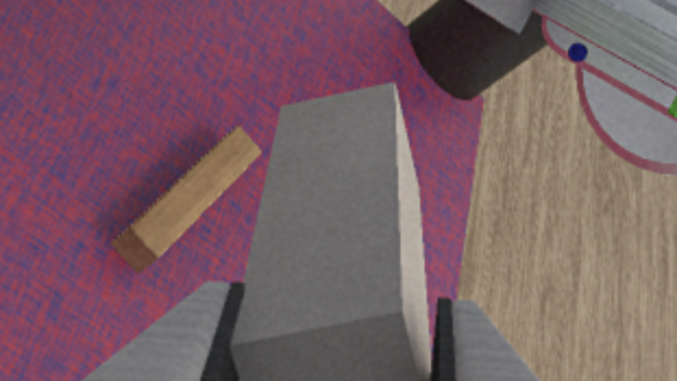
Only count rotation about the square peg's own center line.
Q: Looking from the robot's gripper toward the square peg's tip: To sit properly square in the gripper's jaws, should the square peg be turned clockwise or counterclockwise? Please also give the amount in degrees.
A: Clockwise, 16 degrees
